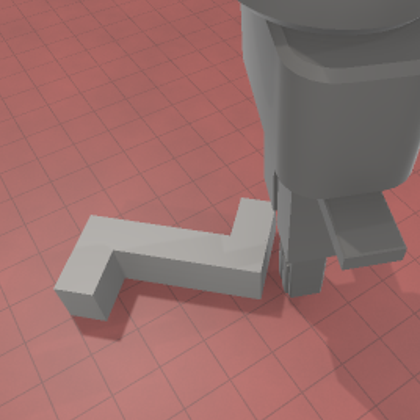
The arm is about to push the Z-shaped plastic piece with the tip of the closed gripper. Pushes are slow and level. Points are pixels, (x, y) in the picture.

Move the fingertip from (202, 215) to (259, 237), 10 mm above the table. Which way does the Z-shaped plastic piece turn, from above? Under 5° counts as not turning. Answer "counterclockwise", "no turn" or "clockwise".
clockwise
